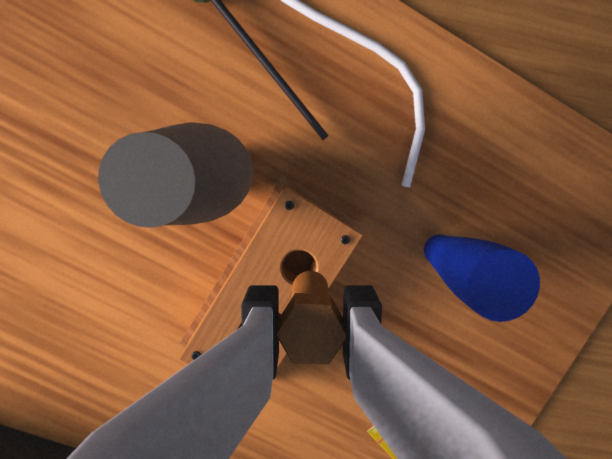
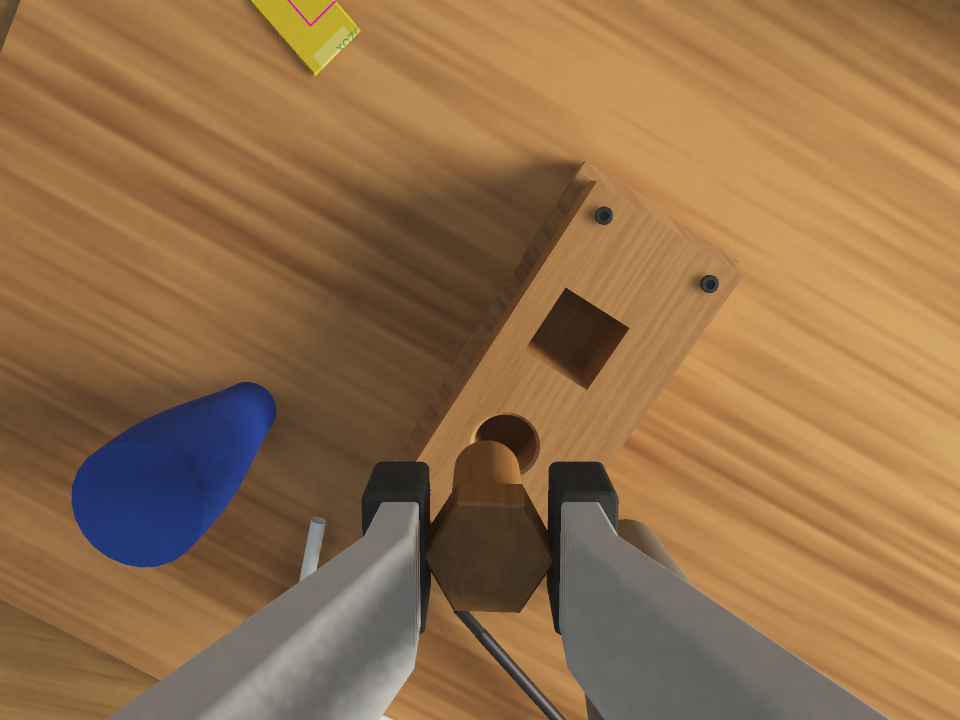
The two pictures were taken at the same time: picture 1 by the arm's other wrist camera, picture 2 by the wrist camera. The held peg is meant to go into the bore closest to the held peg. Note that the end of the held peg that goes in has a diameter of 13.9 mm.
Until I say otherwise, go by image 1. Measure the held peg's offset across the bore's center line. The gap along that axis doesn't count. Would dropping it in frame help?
No
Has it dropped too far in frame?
Yes
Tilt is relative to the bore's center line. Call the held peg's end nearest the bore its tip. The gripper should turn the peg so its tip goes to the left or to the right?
So the tip goes to the left.
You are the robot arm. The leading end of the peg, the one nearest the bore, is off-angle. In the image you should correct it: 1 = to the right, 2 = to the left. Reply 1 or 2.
2
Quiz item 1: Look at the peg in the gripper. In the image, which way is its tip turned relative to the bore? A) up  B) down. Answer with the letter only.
A
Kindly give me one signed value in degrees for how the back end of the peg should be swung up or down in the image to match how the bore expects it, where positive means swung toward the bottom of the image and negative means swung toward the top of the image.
-2°
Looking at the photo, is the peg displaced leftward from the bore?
No
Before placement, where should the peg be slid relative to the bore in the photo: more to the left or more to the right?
It should be slid more to the left.
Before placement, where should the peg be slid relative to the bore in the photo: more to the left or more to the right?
It should be slid more to the left.
